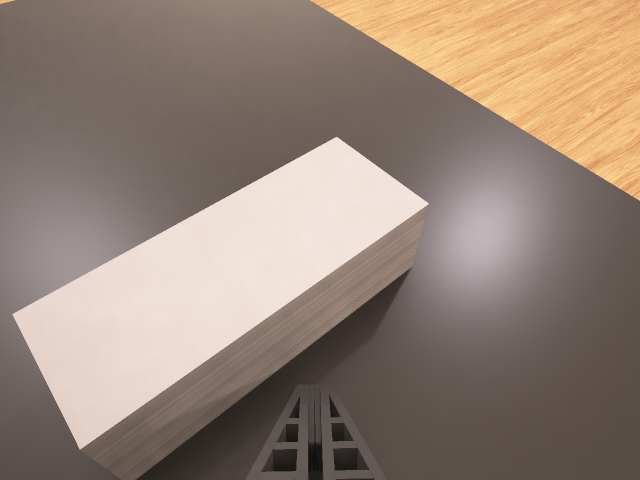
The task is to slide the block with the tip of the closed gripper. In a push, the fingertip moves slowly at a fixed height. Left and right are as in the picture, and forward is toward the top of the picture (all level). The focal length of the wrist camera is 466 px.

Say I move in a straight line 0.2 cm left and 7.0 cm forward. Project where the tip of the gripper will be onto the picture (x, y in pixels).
(311, 243)

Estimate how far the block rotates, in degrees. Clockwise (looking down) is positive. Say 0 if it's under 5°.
-28
